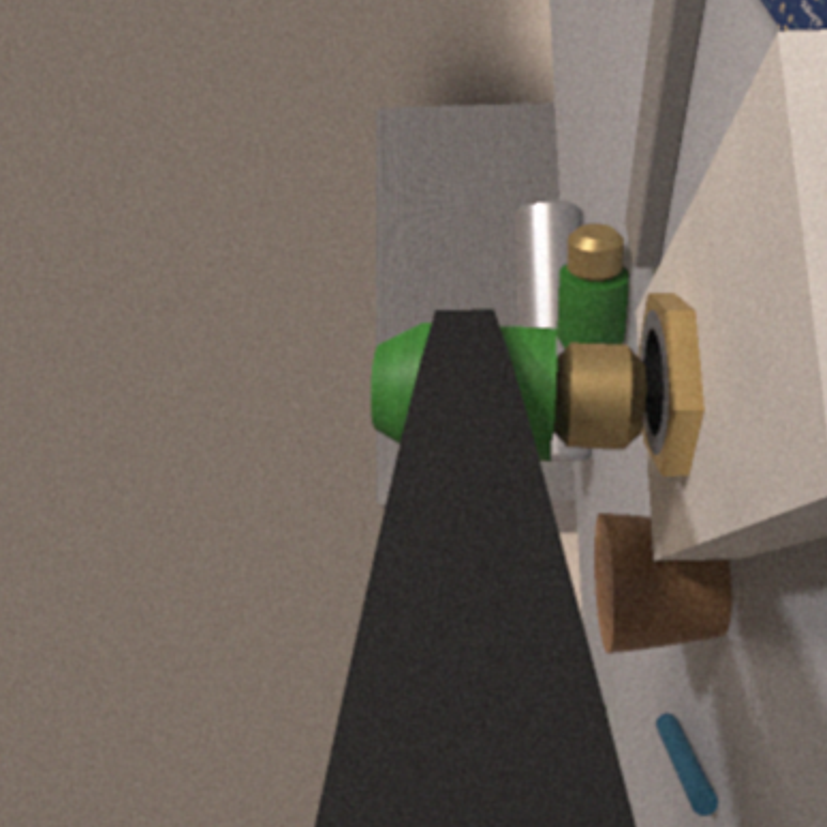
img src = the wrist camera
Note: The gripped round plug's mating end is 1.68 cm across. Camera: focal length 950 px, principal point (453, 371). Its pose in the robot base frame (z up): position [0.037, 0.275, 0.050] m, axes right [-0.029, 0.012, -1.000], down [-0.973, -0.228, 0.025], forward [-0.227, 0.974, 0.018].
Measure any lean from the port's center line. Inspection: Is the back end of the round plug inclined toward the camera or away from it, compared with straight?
The back end is inclined 3° away from the camera.
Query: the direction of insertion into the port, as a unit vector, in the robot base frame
[0.00, 0.00, -1.00]
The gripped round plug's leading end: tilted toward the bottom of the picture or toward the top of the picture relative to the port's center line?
down
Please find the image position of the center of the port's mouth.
(653, 382)
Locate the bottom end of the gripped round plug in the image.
(641, 398)
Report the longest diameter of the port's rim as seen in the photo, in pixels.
109
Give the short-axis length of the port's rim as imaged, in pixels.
21
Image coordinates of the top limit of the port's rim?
(651, 328)
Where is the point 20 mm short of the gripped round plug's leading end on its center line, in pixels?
(516, 392)
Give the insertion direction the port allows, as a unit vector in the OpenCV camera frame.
[1.00, -0.03, -0.02]
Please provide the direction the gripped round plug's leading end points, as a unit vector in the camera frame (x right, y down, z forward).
[1.00, 0.04, -0.08]
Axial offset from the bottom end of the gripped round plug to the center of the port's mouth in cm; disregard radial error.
0.17 cm
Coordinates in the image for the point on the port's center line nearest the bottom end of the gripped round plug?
(642, 382)
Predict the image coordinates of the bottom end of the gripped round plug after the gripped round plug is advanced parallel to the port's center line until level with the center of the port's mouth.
(651, 398)
